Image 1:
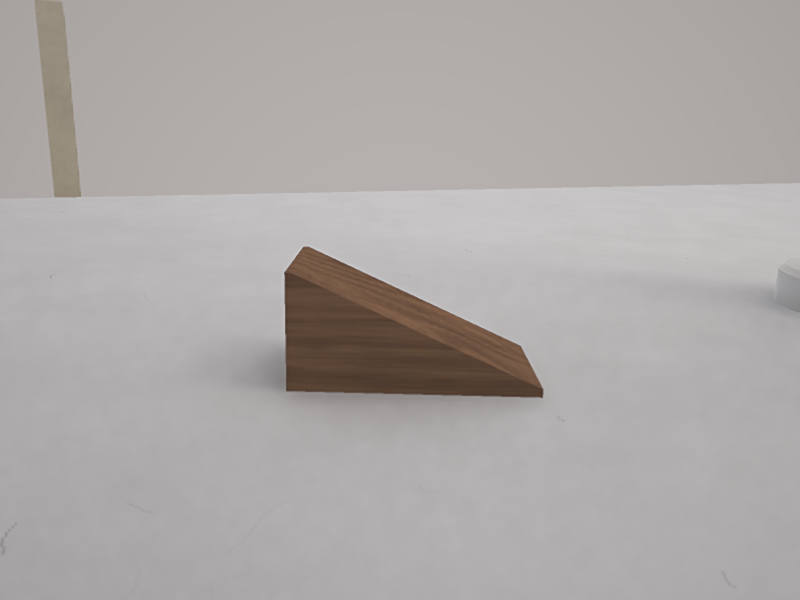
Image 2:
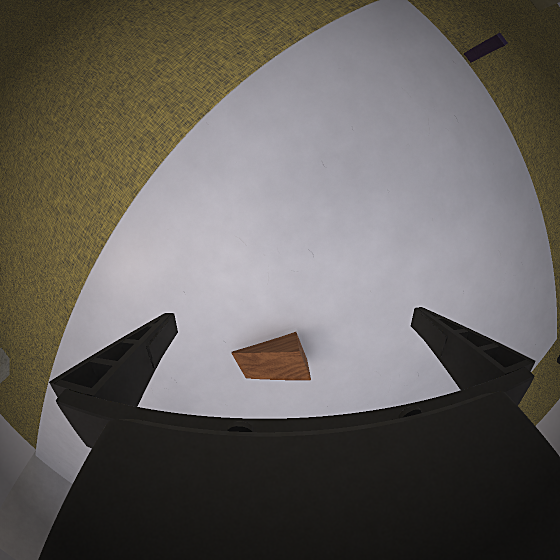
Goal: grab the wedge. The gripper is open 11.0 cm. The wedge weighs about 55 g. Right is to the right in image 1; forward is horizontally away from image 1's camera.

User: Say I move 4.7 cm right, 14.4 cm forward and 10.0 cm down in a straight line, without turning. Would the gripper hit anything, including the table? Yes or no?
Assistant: No
